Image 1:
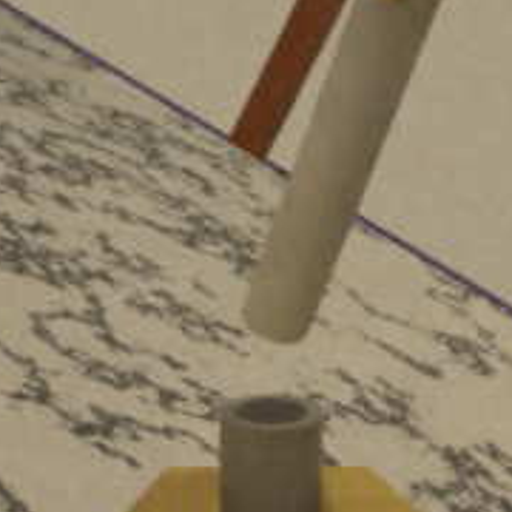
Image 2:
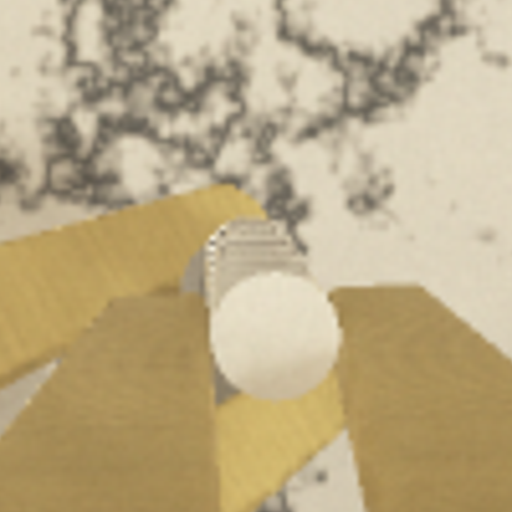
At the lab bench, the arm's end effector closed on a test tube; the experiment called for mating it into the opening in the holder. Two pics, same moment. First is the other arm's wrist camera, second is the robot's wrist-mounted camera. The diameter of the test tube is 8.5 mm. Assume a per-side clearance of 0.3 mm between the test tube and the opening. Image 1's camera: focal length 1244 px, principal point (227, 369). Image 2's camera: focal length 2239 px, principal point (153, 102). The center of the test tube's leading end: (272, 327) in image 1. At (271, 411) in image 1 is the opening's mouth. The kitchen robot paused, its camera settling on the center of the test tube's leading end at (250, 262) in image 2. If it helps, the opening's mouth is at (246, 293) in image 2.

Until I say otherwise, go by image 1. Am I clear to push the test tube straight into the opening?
Not yet. Tilt the test tube's back end 18° left and 10° away from the camera, pivoting on its leading end. Then push it straight in.
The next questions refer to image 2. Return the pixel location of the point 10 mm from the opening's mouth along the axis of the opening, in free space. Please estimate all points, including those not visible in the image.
(249, 264)
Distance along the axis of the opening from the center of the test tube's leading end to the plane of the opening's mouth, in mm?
11 mm
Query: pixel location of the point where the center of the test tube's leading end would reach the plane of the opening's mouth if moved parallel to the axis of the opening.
(246, 293)
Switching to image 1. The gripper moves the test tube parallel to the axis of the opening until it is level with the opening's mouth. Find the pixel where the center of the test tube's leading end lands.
(271, 411)
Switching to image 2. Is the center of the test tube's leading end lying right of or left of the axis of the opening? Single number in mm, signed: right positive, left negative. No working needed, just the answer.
0
